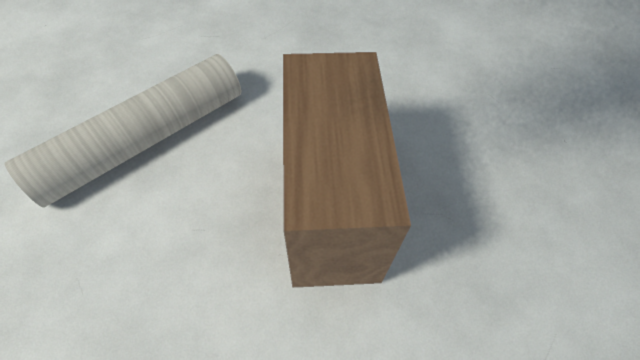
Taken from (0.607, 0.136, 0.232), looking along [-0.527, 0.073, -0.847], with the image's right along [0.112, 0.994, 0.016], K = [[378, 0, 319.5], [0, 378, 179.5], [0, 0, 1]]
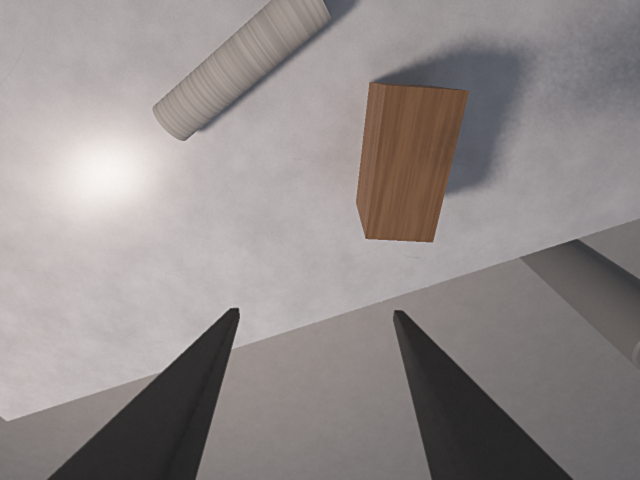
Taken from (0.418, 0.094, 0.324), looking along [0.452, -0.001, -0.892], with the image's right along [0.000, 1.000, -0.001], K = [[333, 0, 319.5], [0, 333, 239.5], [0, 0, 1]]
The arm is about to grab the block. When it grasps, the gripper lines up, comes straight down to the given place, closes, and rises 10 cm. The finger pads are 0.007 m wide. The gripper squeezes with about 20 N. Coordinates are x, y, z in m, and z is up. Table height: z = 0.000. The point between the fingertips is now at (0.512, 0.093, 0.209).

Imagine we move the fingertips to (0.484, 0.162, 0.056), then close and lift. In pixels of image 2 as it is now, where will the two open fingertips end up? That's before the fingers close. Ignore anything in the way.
(363, 162) and (446, 163)

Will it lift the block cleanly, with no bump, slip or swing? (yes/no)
yes

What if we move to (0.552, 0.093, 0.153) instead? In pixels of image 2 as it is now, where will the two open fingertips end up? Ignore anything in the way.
(265, 305) and (370, 307)

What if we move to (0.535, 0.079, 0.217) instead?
(211, 363) and (362, 365)

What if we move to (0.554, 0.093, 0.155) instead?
(264, 310) and (370, 311)

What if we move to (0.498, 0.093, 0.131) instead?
(264, 214) and (371, 216)
